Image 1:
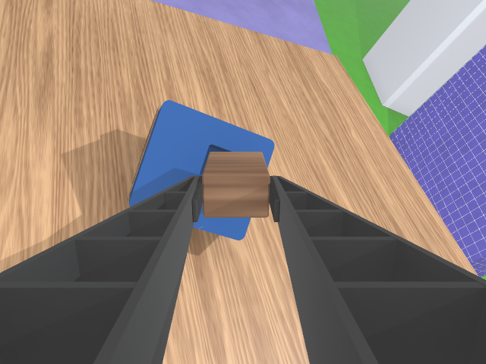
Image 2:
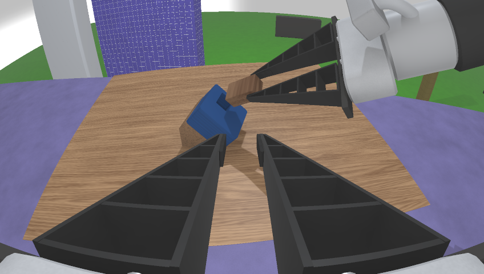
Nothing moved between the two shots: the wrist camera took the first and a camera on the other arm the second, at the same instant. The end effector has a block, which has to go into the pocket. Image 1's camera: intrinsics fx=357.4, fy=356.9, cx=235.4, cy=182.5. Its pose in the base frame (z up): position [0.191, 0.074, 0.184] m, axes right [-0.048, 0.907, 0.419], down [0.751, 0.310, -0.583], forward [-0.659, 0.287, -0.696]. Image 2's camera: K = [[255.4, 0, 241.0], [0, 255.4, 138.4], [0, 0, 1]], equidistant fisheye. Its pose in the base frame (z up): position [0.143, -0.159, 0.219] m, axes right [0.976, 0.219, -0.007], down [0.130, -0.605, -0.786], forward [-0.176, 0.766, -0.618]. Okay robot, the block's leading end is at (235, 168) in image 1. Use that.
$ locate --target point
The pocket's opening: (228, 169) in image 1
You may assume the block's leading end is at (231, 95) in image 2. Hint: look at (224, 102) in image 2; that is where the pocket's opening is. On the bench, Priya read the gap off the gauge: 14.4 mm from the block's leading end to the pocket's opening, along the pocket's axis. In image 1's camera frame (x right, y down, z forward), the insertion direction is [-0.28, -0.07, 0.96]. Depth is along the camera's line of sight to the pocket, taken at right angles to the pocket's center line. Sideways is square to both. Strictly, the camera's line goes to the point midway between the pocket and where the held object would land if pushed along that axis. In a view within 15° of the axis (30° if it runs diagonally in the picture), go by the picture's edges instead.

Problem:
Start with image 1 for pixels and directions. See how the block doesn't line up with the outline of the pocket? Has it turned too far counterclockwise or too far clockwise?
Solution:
counterclockwise
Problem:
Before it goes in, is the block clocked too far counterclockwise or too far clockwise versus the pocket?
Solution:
counterclockwise
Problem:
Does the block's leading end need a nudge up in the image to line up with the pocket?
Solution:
No
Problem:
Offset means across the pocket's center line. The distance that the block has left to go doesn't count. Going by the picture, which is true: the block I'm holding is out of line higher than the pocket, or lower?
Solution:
higher
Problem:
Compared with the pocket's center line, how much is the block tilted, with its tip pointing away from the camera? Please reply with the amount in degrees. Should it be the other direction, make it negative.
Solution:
14
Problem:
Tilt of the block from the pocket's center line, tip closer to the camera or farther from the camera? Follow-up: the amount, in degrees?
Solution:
Farther, 14 degrees
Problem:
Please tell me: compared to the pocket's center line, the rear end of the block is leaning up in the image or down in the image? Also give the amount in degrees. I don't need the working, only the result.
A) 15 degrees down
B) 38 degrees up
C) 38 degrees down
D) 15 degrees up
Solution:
A
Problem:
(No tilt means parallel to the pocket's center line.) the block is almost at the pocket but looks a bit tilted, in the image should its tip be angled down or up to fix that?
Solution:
its tip should be angled down.
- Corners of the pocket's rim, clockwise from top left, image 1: (209, 143), (256, 160), (245, 194), (197, 178)
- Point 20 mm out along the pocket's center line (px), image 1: (238, 170)
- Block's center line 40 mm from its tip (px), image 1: (235, 194)
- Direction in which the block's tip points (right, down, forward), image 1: [0.00, -0.30, 0.95]
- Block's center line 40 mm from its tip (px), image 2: (256, 86)
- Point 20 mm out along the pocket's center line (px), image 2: (234, 93)
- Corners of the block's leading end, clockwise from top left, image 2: (228, 84), (236, 91), (233, 106), (225, 99)
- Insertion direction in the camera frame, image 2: [-0.65, 0.50, 0.58]
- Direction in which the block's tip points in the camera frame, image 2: [-0.79, 0.16, 0.59]
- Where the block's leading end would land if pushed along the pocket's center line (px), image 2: (224, 101)
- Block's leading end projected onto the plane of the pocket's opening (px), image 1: (228, 168)
